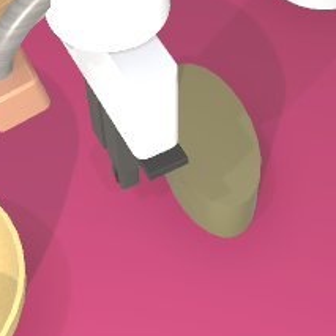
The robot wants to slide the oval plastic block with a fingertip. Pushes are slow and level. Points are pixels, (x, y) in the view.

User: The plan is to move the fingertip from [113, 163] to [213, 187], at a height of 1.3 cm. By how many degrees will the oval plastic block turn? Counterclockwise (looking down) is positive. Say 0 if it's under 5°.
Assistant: 29
